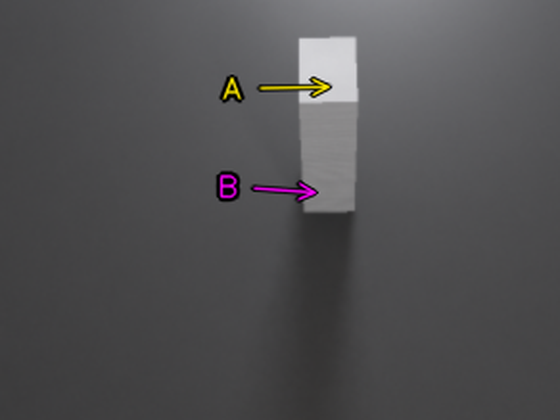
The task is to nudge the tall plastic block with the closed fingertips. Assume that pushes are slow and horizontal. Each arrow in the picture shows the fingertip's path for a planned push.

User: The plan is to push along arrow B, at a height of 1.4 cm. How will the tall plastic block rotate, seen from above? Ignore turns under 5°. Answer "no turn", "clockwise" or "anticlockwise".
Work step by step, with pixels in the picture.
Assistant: The push goes from [254, 188] to [314, 192].
In the picture, it goes mostly right.
The center of mass is at [328, 129]. Projected to the push's height, it's at [328, 166].
The push's line passes below the center of mass.
Pushing right, below the center of mass, turns it counterclockwise.
Answer: anticlockwise
